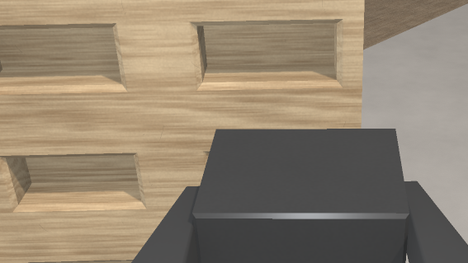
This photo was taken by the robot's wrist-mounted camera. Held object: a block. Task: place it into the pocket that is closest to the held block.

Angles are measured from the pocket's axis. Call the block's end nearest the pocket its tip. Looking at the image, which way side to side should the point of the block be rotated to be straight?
Left
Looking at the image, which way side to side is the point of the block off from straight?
Right
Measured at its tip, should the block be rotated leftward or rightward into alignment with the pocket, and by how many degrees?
Leftward, 2°
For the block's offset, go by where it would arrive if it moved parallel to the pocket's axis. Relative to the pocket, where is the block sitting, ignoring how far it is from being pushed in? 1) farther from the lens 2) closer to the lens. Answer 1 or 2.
1
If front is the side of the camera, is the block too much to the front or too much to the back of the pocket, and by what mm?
Too much to the back, 3 mm.
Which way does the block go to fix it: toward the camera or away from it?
Toward the camera, 3 mm.
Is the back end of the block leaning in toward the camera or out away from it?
away
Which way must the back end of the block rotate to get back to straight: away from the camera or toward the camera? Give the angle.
Toward the camera, 2°
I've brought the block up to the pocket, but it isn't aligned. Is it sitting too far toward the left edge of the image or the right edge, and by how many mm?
The right edge, 12 mm
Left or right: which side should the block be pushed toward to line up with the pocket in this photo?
left
